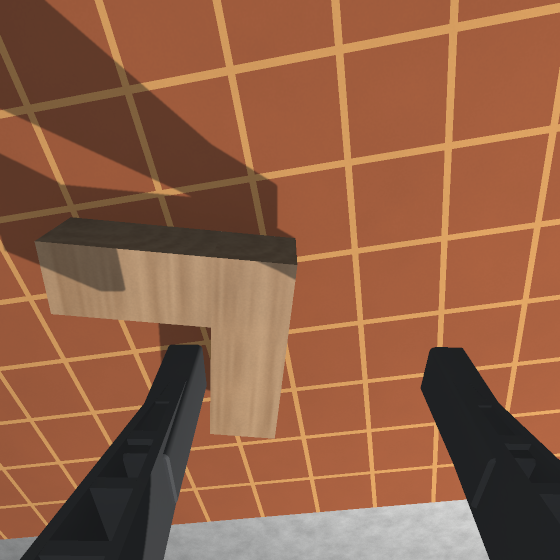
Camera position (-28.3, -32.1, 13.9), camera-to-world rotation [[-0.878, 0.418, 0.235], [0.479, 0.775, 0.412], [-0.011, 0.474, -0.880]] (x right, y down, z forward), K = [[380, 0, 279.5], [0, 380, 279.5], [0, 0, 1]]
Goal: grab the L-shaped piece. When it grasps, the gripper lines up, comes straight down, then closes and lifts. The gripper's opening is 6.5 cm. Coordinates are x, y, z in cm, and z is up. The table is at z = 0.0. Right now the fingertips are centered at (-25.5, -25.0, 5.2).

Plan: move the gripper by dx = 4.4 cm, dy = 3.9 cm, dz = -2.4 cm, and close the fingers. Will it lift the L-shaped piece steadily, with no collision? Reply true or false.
false
